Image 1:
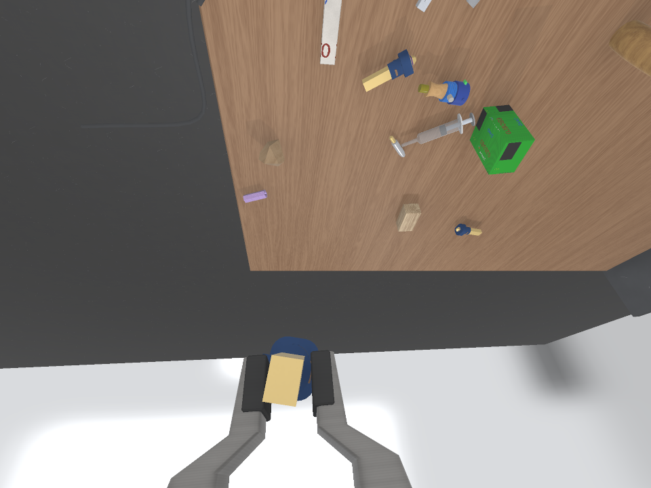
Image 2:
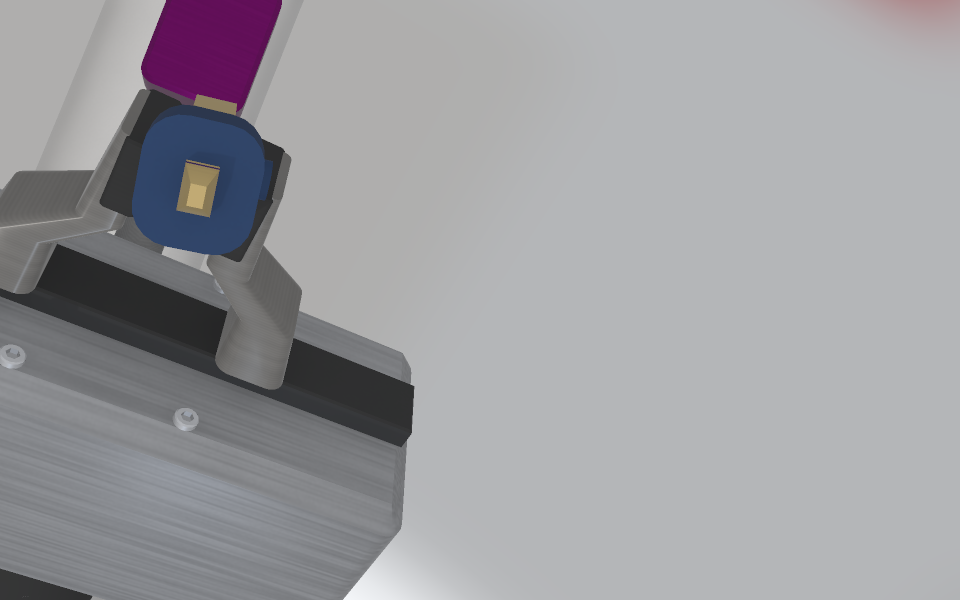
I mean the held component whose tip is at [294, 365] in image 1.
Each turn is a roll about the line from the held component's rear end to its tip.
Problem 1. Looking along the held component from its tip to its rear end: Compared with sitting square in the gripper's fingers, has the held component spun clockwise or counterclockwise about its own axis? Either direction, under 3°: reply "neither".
Counterclockwise

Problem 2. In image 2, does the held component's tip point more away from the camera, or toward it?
Toward

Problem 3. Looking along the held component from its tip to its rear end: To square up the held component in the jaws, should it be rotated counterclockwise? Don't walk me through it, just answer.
No

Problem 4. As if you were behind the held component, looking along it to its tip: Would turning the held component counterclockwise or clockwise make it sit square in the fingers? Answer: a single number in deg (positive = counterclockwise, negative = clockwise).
12
